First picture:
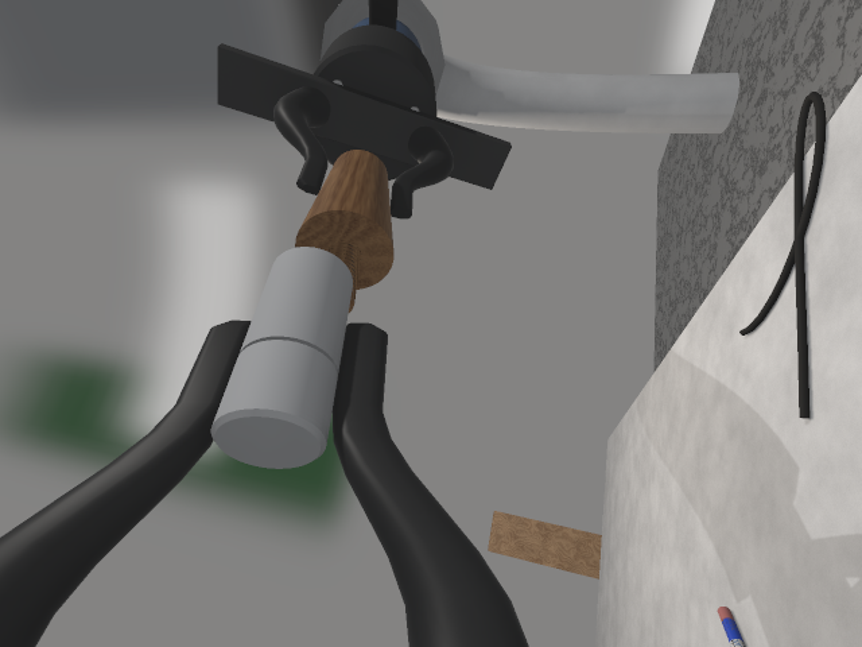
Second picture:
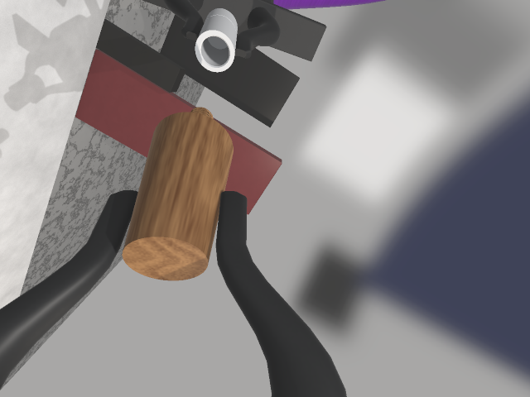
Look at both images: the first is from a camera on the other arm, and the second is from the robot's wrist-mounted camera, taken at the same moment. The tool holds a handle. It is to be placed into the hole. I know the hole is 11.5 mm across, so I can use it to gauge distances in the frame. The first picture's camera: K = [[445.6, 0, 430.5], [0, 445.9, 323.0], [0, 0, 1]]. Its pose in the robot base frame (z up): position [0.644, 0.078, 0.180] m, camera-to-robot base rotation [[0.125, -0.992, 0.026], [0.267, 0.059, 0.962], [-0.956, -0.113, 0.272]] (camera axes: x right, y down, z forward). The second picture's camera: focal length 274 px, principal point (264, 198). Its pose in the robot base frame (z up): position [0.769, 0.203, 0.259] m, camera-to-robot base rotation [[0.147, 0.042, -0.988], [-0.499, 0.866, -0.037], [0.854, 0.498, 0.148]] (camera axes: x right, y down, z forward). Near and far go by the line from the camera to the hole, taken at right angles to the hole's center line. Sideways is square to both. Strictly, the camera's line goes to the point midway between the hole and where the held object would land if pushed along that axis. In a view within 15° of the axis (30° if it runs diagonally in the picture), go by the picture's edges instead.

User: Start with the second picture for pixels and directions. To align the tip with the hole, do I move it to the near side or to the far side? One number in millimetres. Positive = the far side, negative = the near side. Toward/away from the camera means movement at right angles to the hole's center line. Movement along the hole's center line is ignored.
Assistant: -21.4

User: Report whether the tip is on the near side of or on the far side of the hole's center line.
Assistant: Far side

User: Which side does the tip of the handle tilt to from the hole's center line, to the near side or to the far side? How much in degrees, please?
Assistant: 0 degrees

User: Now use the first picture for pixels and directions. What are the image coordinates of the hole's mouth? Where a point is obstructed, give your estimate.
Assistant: (312, 279)

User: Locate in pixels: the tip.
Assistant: (335, 304)

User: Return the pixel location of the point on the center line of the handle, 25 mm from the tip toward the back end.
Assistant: (346, 247)

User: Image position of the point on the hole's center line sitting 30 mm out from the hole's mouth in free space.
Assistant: (333, 201)

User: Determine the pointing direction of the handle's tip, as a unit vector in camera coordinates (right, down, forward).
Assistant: [0.02, 0.71, -0.70]

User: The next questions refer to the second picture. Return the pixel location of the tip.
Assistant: (201, 117)

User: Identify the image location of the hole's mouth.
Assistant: (215, 52)

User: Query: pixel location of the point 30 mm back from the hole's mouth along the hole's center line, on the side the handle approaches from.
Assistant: (206, 83)

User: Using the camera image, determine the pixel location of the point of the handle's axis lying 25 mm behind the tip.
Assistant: (192, 153)

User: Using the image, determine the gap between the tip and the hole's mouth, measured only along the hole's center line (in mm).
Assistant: 15.9 mm

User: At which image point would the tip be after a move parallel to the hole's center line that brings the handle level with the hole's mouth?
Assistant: (205, 99)

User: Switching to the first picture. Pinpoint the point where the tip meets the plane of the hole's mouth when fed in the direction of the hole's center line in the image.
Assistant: (325, 350)
